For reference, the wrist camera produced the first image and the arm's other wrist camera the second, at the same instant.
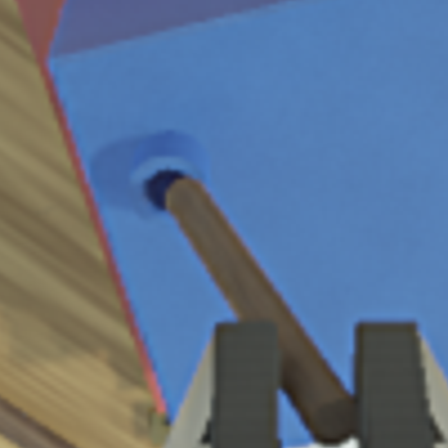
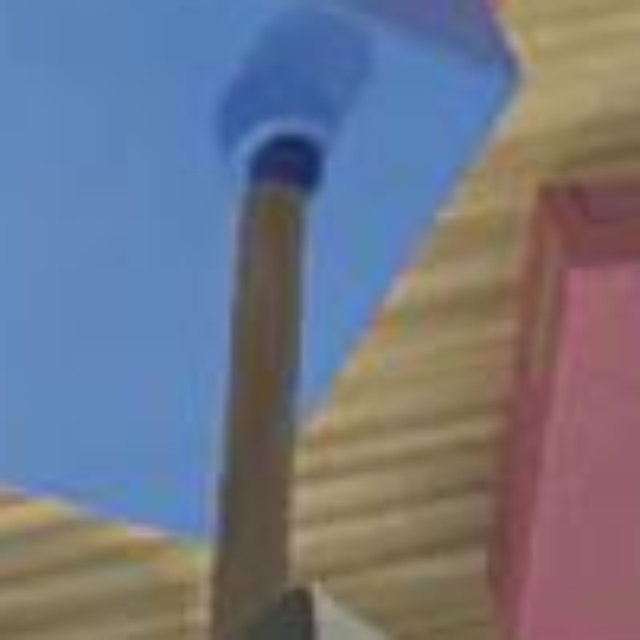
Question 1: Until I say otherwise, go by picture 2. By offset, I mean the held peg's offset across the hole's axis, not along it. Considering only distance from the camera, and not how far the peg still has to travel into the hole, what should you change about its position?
Move it closer to the camera
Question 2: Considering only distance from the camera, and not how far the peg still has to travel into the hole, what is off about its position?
It is too far from the camera
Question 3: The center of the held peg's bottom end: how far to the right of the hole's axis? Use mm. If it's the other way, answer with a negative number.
-2
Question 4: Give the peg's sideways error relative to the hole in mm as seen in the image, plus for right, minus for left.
-2 mm
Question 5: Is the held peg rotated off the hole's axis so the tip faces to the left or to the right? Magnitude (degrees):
Right, 13°
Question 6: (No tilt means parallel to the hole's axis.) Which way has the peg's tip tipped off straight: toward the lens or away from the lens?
Toward the lens, by 12°.
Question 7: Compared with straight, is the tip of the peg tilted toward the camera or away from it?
The tip is tilted 12° toward the camera.
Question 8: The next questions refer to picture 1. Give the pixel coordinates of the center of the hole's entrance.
(168, 192)
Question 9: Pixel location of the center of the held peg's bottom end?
(186, 197)
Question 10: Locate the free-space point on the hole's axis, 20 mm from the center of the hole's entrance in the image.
(160, 268)
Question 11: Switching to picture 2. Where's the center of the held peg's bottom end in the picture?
(273, 207)
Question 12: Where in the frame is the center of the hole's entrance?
(287, 172)
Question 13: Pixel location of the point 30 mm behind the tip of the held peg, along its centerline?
(255, 501)
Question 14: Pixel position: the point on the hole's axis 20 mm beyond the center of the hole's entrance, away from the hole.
(324, 310)
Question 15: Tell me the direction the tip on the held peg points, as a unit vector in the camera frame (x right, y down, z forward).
[0.08, -0.83, 0.55]
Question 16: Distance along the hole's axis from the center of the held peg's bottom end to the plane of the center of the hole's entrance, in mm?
2 mm
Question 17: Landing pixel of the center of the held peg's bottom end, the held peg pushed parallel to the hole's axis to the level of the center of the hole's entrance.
(270, 194)
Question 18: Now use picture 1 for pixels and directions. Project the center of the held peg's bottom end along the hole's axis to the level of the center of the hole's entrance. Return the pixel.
(187, 190)
